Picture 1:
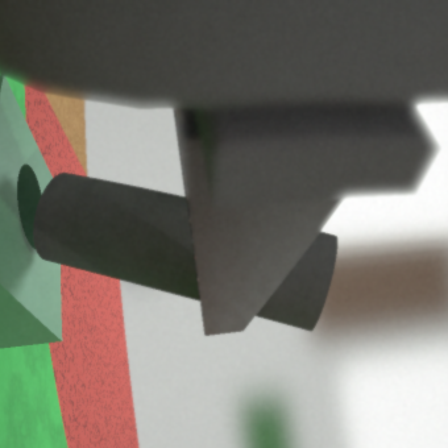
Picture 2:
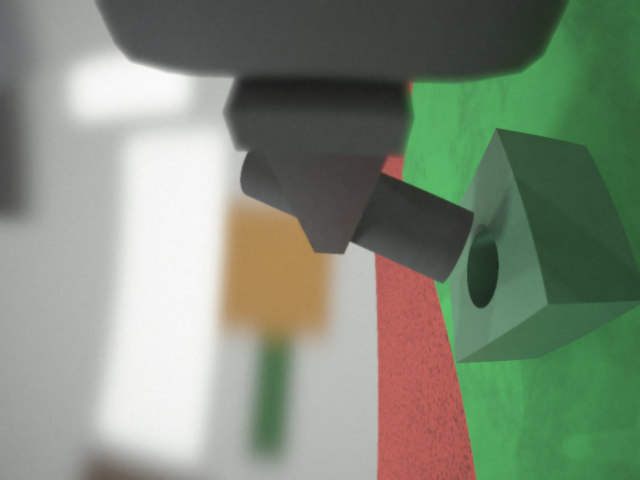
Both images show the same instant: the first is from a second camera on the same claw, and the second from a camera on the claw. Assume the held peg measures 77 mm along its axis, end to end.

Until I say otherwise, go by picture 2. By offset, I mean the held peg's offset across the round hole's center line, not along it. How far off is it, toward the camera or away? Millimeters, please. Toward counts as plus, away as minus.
-1.3 mm
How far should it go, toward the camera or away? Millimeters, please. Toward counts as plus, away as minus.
+1.3 mm
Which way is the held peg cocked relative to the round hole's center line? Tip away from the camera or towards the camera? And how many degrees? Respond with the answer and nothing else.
towards, 11 degrees
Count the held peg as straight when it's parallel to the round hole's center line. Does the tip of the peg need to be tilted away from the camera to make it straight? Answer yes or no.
yes
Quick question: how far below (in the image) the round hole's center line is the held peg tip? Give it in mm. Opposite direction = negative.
-6.8
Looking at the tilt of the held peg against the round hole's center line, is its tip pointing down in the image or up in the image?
down
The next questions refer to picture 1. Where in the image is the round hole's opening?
(32, 206)
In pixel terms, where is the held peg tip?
(57, 216)
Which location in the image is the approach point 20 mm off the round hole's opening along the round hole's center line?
(95, 196)
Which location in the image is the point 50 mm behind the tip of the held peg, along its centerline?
(224, 256)
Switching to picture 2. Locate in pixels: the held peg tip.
(457, 247)
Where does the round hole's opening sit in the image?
(481, 269)
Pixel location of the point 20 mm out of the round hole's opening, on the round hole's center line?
(426, 267)
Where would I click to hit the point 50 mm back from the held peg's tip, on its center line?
(325, 189)
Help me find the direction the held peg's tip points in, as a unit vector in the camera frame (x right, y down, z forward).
[0.89, 0.41, -0.22]
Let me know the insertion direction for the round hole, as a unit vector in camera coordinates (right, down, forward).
[1.00, 0.05, -0.04]
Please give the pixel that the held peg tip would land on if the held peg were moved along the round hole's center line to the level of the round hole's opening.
(480, 249)
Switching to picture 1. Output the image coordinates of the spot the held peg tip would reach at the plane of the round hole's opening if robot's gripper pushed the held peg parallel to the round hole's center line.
(28, 221)
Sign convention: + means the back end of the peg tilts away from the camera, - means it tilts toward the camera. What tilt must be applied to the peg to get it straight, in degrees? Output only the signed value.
+15
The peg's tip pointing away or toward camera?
away
